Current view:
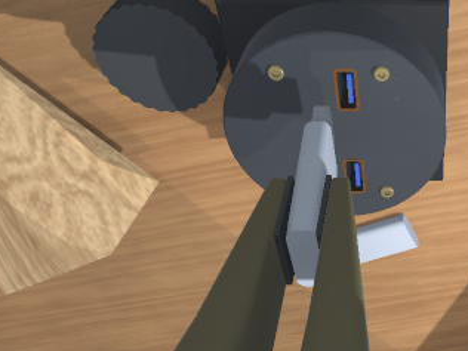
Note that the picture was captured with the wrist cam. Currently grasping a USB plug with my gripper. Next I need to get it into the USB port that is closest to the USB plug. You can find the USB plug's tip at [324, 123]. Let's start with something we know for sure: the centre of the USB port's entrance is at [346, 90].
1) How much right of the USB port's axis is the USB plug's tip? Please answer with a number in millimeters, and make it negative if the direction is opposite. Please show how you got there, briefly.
Tip at [324, 123], USB port at [346, 90]
Gap along the axis ≈ 11.7 mm
Pushed straight in, it lands at [329, 101]
Its miss has a component of 15.4 px left
Scale that way ≈ 3.41 px/mm
Offset = 15.4 / 3.41 = 4.5 mm
Final answer: -4.5

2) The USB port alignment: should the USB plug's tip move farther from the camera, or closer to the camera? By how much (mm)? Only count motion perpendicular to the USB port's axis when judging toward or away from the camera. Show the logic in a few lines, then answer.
Tip at [324, 123], USB port at [346, 90]
Gap along the axis ≈ 11.7 mm
Pushed straight in, it lands at [329, 101]
Its miss has a component of 14.4 px farther from the camera
Scale that way ≈ 2.86 px/mm
Offset = 14.4 / 2.86 = 5.0 mm
Final answer: Closer, 5.0 mm

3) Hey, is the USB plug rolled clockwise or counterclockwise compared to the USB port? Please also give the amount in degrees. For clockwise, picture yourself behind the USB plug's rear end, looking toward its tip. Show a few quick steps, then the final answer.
Across its tip, its midline runs from [316, 123] to [332, 122]
Matched to the USB port, that would run from [316, 123] to [332, 123]
So it's rolled about 2° counterclockwise
Final answer: Counterclockwise, 2°
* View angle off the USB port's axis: 31°
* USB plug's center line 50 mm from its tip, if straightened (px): [299, 247]
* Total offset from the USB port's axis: 6.8 mm
